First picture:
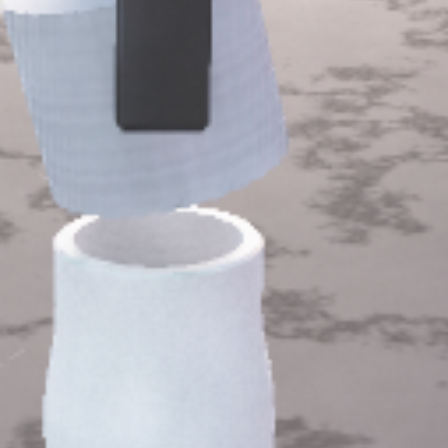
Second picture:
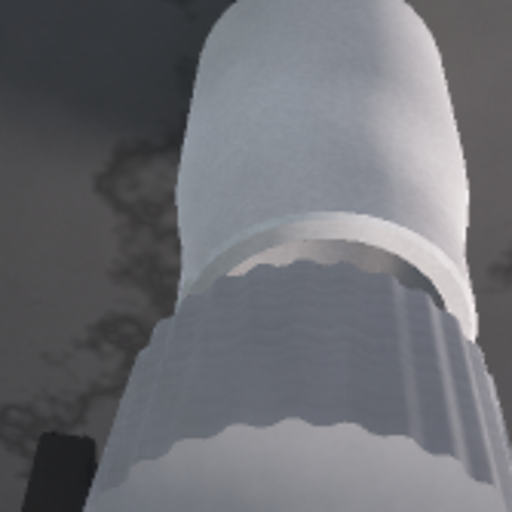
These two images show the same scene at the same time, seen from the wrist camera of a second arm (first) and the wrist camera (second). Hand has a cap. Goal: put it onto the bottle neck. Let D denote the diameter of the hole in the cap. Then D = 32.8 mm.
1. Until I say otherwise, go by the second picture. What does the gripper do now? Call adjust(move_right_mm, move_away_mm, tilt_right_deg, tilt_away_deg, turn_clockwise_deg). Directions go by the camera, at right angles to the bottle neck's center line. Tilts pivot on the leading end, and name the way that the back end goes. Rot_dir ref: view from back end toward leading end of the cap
adjust(1.6, -1.7, 1, 13, 0)
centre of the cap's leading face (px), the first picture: (170, 166)
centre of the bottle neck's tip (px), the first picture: (158, 236)
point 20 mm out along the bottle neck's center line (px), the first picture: (157, 111)
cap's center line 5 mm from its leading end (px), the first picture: (163, 135)
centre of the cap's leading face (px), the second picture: (311, 423)
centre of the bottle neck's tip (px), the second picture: (325, 338)
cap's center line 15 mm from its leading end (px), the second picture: (308, 506)
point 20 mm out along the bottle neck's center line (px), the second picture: (329, 469)
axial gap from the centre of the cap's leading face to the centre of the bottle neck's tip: 12 mm
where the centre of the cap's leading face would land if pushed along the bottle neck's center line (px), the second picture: (310, 350)
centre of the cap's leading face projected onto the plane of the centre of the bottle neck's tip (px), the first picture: (171, 239)

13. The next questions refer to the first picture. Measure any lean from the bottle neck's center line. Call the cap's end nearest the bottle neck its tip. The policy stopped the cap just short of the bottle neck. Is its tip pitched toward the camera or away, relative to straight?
Its tip is pitched away from the camera.

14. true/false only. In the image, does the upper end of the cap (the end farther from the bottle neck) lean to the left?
true

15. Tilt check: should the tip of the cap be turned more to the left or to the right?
left
